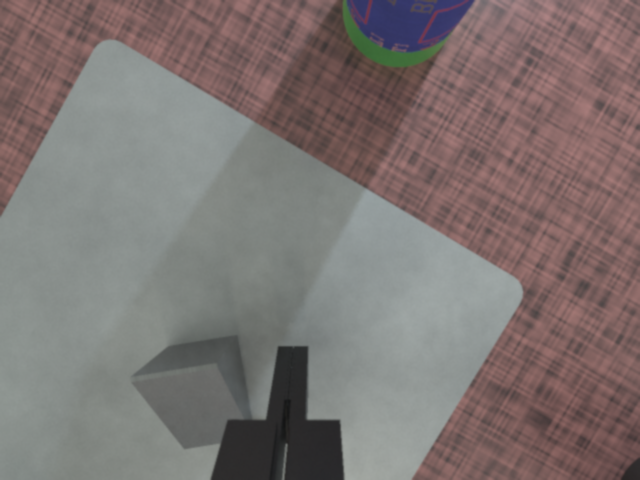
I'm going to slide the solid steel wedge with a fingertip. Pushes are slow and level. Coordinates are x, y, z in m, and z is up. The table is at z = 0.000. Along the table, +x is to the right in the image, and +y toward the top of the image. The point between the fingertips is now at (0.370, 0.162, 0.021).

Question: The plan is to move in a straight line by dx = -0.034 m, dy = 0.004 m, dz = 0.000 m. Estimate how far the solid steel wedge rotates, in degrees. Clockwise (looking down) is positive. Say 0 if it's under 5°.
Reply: -14

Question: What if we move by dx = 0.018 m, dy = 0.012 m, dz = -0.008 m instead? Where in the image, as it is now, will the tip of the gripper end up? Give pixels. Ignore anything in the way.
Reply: (334, 333)

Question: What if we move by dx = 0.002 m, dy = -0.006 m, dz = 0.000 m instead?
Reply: (298, 379)
